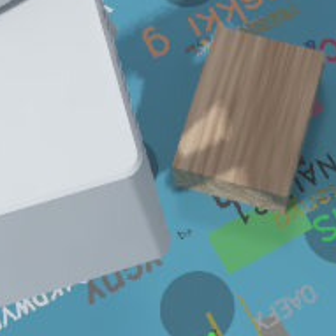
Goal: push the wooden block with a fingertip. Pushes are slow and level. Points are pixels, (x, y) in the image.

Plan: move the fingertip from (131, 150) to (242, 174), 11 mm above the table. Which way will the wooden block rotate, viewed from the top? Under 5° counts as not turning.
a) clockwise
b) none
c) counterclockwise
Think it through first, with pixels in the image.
In the image, it goes mostly right.
The center of mass is at (250, 119).
The push's line passes below the center of mass.
Pushing right, below the center of mass, turns it counterclockwise.
Answer: c
